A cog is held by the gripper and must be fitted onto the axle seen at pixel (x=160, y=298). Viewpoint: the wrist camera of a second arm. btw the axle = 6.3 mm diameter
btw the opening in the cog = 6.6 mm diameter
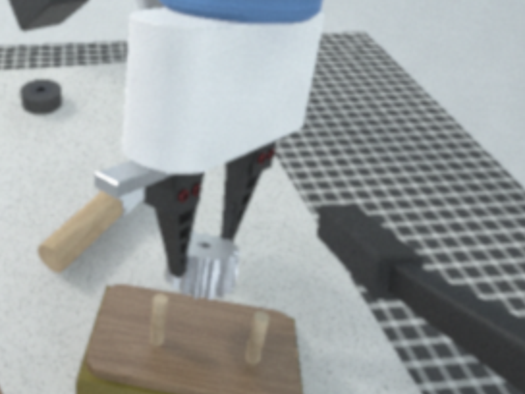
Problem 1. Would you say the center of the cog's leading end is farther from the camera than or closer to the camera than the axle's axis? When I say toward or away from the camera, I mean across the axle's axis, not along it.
Farther
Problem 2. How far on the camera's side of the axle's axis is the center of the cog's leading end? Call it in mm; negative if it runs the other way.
-10.4
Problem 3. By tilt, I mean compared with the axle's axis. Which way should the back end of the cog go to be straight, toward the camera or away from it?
Toward the camera, by 15°.
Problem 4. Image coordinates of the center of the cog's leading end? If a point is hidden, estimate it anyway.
x=199, y=281
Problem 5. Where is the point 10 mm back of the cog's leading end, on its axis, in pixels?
x=202, y=261
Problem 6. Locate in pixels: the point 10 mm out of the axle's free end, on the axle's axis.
x=162, y=282
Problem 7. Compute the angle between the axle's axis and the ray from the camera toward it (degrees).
46
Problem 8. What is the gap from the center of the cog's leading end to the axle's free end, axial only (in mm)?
4.4
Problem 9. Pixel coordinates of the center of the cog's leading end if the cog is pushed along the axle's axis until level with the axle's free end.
x=198, y=288
